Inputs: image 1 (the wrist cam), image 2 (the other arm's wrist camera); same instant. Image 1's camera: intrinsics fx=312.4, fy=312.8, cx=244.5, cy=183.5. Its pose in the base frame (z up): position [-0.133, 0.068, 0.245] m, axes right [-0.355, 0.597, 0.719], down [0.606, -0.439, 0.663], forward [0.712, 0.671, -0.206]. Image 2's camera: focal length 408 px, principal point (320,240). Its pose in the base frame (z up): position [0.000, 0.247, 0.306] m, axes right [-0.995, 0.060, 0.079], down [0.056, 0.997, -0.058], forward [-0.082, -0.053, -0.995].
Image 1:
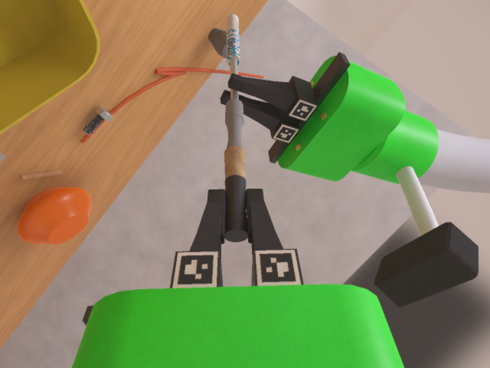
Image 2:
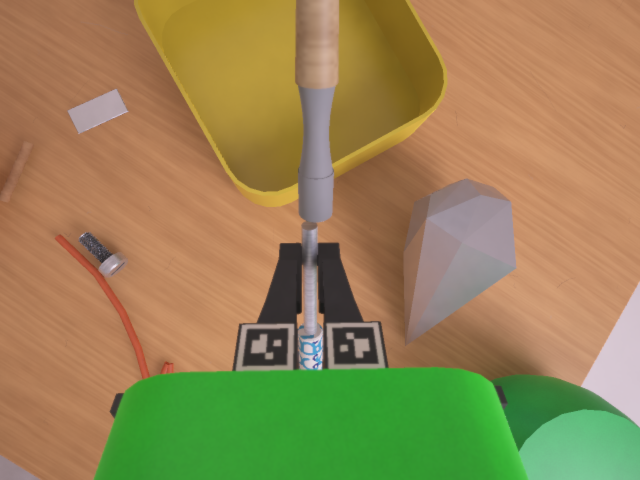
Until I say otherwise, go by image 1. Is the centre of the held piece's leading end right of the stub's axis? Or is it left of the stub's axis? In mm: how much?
Left, 0.3 mm
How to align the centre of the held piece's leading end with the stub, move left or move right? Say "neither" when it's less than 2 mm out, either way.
neither
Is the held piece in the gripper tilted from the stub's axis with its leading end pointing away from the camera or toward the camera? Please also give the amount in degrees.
Away, 1 degree
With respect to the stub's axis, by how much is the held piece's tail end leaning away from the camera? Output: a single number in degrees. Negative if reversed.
-1
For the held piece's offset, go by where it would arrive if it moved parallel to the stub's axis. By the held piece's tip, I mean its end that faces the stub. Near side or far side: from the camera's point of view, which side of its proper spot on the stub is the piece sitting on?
Near side
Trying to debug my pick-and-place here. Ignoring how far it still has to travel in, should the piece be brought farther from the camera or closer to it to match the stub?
Farther
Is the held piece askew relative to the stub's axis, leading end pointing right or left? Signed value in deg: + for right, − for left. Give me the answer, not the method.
0
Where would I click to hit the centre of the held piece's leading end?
(234,106)
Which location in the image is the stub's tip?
(234,105)
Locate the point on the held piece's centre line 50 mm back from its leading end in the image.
(235,158)
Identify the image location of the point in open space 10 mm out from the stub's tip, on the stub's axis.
(234,114)
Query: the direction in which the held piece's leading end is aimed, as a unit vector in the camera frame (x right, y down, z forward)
[-0.03, -0.76, 0.65]
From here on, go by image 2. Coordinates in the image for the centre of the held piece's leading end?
(315,213)
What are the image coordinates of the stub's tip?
(309,225)
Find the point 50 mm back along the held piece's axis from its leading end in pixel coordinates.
(316,68)
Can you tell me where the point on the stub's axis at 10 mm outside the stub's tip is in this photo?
(309,202)
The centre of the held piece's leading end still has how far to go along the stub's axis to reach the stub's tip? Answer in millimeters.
4.5 mm
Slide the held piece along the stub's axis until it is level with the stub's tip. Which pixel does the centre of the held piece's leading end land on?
(315,223)
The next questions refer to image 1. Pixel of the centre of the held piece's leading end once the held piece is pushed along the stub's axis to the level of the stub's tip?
(234,102)
